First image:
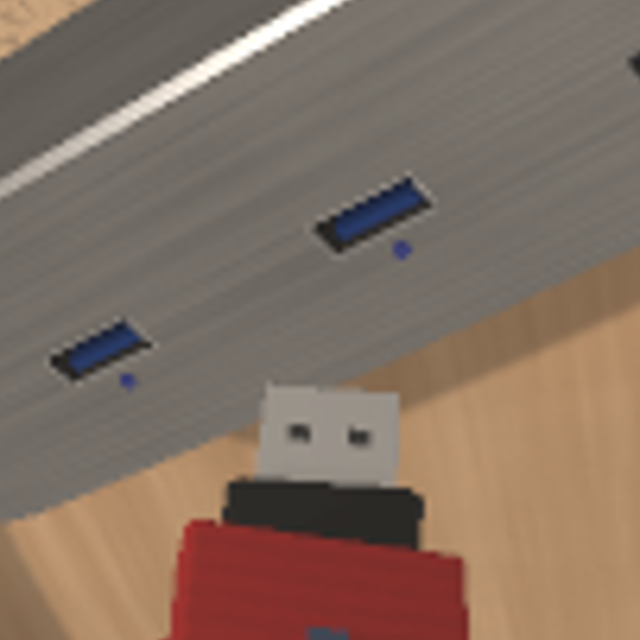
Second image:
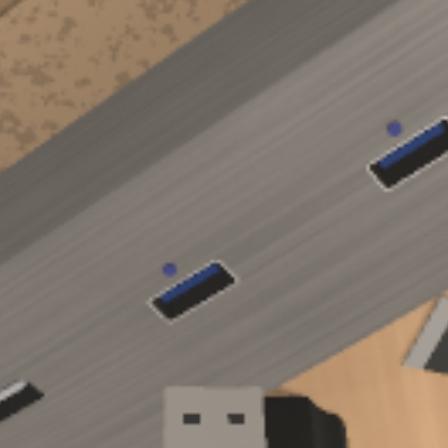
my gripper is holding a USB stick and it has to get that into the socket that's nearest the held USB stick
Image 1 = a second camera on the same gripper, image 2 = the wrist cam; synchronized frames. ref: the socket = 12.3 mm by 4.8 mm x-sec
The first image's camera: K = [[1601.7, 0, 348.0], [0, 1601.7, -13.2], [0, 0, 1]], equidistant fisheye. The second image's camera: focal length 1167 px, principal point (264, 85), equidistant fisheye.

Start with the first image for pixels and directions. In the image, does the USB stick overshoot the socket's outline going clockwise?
Yes.
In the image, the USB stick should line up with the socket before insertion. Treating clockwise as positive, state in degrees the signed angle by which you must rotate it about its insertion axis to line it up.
-39°
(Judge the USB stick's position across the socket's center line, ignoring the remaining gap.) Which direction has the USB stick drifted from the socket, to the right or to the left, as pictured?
It has drifted to the left.
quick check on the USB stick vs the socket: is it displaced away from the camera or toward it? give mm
away from the camera, 2.1 mm
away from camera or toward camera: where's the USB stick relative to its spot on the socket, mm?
away from camera, 2.1 mm
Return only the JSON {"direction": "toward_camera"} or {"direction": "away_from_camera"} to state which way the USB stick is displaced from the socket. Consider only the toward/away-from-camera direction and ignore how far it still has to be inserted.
{"direction": "away_from_camera"}
